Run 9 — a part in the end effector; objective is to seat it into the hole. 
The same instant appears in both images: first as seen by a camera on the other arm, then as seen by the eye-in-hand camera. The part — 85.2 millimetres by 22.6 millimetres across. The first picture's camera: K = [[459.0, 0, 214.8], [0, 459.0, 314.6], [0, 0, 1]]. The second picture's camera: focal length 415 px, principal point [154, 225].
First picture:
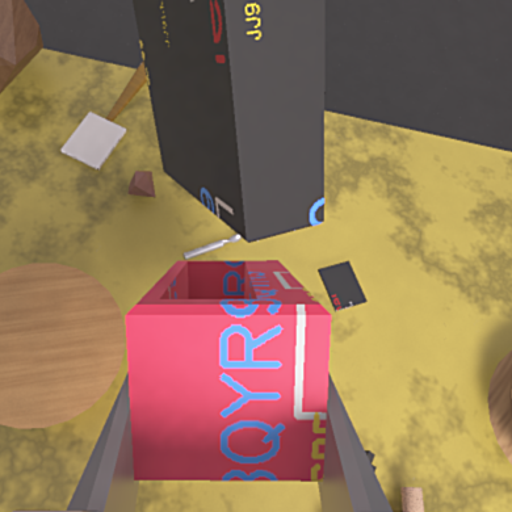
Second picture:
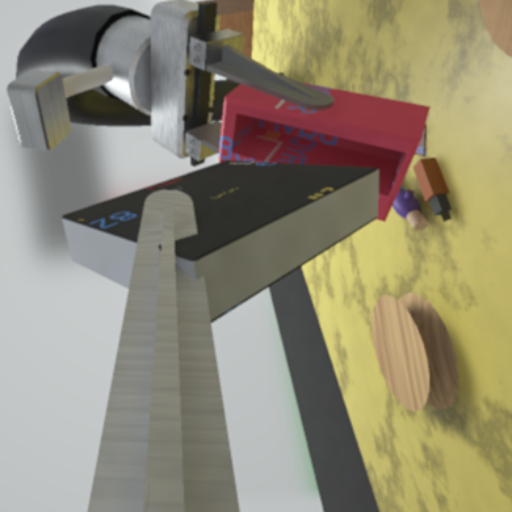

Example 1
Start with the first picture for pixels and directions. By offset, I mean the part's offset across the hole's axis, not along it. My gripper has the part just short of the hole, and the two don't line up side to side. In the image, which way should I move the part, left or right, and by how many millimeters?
Left, 5 mm
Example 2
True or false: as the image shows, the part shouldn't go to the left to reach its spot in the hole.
False
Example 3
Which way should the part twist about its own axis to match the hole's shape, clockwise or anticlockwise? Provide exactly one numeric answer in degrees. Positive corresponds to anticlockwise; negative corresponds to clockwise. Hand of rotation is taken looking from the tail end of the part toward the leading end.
-20
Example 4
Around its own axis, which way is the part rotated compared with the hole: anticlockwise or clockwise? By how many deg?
20 degrees anticlockwise
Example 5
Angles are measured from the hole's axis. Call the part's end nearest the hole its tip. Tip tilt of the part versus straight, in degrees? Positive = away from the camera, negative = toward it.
+19°
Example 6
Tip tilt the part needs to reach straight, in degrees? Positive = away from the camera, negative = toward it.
-19°
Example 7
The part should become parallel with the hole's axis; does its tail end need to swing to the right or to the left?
Right
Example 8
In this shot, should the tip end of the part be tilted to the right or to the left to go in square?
It should be tilted to the left.
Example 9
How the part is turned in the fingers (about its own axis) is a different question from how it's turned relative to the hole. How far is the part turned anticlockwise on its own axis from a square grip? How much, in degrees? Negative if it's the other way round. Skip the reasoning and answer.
21
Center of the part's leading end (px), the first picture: [227, 194]
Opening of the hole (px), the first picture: [213, 274]
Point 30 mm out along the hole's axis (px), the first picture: [212, 186]
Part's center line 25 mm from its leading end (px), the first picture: [218, 114]
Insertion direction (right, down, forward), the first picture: [0.01, 0.97, 0.23]
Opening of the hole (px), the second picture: [308, 152]
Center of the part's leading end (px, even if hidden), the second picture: [291, 184]
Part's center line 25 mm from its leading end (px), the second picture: [260, 198]
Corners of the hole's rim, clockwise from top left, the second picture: [236, 113], [406, 153], [388, 196], [231, 152]
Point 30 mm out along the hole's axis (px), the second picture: [291, 178]
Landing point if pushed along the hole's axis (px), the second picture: [307, 161]
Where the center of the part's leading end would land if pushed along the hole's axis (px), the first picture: [227, 274]
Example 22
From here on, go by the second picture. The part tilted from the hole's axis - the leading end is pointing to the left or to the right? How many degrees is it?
19 degrees right
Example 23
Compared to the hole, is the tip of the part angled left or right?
Right.
